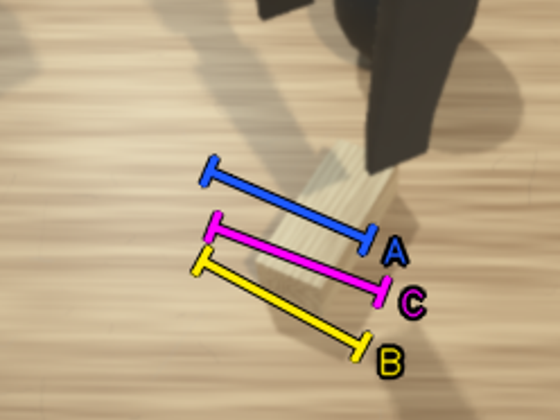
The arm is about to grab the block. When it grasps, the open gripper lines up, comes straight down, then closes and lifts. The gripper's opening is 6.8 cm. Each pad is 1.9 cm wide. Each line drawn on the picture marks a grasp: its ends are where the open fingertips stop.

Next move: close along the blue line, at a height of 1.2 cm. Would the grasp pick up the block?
Yes.
